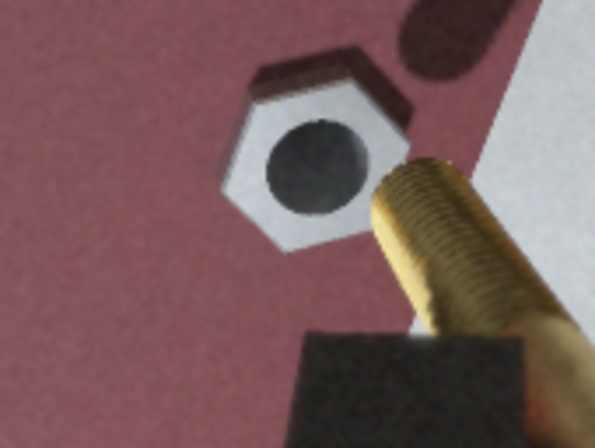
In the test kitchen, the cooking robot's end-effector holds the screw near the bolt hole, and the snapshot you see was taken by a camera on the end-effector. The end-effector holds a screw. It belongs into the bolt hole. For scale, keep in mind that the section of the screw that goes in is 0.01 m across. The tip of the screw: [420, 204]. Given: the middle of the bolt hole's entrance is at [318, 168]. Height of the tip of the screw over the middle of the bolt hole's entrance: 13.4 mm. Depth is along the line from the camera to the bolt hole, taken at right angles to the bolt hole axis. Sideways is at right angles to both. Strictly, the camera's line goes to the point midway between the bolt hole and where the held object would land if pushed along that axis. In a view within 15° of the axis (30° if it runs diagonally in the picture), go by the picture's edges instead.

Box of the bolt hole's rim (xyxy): [265, 120, 369, 215]
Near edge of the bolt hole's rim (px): [295, 126]
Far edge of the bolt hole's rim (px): [340, 209]
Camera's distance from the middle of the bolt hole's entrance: 13.7 cm
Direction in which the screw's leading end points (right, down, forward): [-0.29, -0.24, 0.93]
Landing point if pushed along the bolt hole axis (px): [387, 148]
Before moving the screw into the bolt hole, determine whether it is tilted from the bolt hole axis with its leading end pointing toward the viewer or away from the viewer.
Away
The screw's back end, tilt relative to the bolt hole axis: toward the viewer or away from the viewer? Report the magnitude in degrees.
4° toward
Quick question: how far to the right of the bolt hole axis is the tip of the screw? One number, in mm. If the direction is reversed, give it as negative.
7
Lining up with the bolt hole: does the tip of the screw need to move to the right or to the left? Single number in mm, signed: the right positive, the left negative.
-7
